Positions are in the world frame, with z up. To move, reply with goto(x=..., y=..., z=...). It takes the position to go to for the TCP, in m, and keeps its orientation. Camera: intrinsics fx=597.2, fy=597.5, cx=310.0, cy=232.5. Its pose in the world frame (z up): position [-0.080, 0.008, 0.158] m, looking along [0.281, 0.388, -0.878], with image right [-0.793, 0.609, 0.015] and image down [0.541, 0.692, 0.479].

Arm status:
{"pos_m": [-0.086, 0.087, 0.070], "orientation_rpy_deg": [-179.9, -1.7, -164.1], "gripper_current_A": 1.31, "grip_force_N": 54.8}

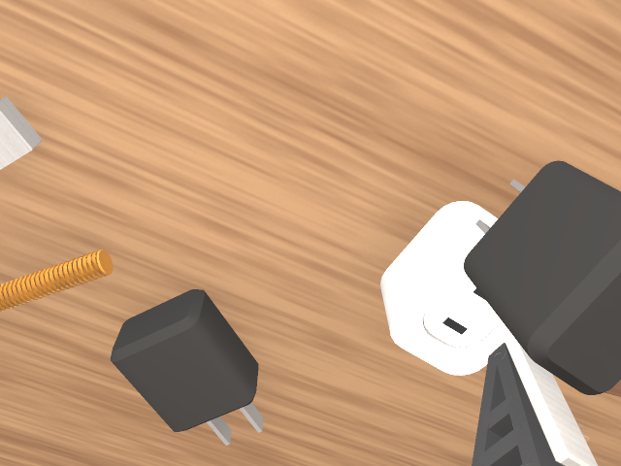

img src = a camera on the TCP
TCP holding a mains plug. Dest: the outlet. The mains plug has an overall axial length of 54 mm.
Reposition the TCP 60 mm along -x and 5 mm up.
goto(x=-0.146, y=0.087, z=0.075)
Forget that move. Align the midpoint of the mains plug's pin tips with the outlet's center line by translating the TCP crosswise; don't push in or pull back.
goto(x=-0.063, y=0.111, z=0.070)
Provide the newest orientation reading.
[-179.9, -1.7, -164.1]
